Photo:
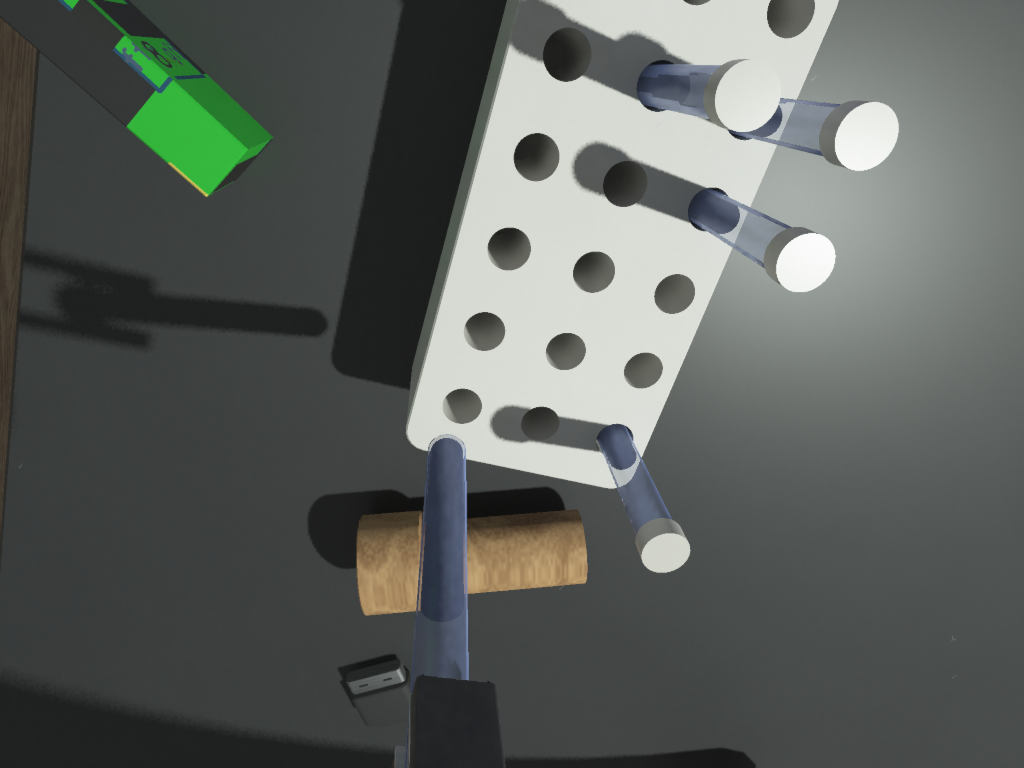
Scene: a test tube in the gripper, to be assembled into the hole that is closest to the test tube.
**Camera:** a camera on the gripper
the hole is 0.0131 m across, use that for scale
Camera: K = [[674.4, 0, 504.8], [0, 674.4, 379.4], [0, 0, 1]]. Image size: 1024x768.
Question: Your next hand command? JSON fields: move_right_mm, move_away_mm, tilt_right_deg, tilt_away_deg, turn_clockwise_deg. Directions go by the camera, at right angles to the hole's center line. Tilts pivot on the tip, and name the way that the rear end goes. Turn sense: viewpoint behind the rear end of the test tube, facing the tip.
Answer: {"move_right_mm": 5.1, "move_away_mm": 1.1, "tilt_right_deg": 1, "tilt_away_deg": -4, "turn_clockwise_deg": 0}
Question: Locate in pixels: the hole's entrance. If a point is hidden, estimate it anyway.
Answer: [462, 406]
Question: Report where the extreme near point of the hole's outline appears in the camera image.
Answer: [461, 388]
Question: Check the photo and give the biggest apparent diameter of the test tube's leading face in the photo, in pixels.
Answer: 34
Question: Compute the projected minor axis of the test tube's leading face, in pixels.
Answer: 28
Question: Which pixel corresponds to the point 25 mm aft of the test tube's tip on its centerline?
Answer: [445, 504]
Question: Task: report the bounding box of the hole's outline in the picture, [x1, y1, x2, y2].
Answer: [442, 388, 481, 423]
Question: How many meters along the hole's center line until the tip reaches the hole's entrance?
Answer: 0.0280 m
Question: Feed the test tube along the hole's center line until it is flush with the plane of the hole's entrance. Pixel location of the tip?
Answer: [446, 404]
